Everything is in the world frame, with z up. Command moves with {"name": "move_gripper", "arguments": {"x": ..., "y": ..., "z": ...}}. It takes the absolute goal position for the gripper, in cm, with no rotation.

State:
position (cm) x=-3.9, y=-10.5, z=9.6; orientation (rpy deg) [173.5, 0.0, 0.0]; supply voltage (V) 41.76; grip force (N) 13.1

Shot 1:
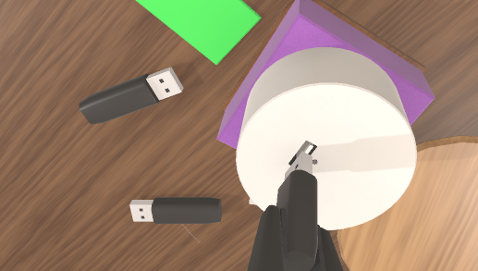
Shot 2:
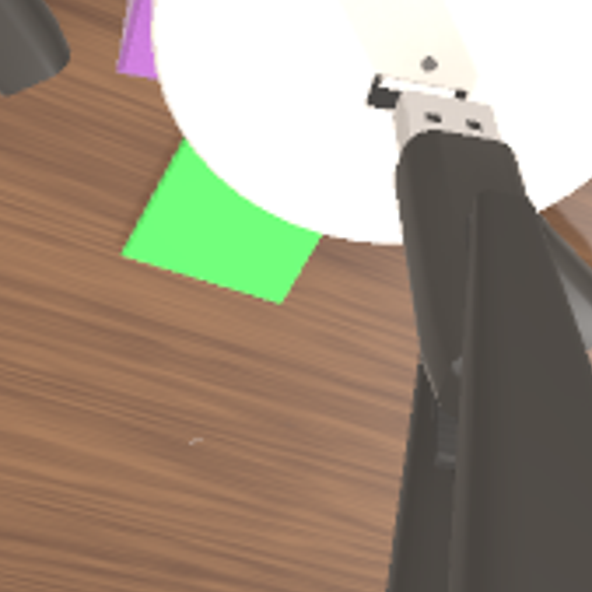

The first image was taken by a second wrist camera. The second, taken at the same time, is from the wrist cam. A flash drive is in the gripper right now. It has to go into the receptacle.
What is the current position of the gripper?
x=-3.9, y=-10.5, z=9.6

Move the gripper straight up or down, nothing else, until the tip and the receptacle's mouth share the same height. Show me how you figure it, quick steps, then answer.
Now at x=-3.9, y=-10.5, z=9.6
Move by x=0.0, y=0.0, z=-0.2
x: -3.9 + 0.0 = -3.9
y: -10.5 + 0.0 = -10.5
z: 9.6 - 0.2 = 9.4
Answer: {"name": "move_gripper", "arguments": {"x": -3.9, "y": -10.5, "z": 9.4}}
